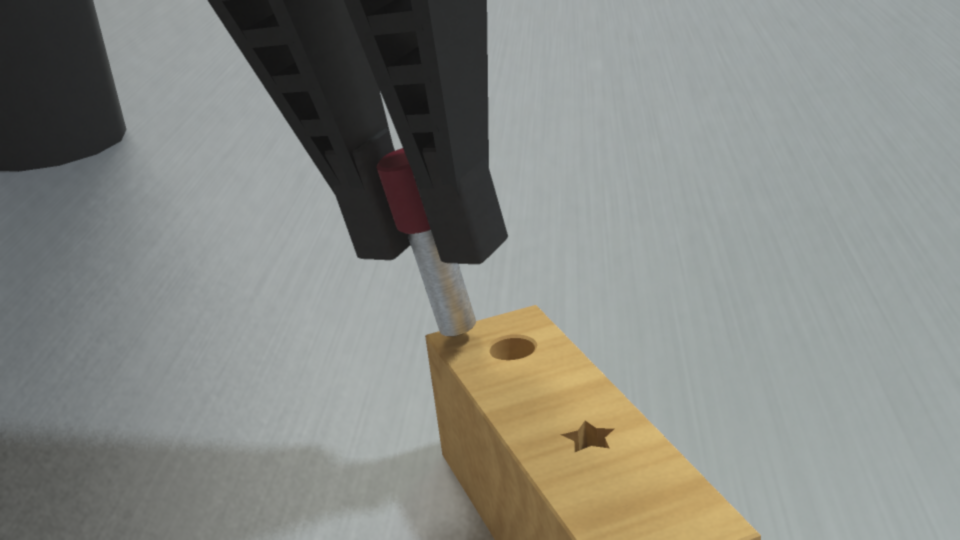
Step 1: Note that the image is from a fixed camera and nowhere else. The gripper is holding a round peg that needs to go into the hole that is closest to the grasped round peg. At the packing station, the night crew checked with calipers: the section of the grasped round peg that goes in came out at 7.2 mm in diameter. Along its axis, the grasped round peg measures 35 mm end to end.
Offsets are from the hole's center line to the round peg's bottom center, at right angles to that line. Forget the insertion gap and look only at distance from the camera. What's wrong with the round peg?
Too far from the camera.

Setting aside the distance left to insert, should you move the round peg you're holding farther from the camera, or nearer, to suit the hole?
Nearer

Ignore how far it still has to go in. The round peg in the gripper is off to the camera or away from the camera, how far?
Away from the camera, 5.3 mm.

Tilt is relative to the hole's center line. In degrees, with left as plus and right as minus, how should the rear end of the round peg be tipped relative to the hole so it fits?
-9.2°

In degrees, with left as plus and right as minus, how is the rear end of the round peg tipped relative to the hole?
+9.2°

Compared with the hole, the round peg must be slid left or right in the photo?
Right

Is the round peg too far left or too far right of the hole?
left
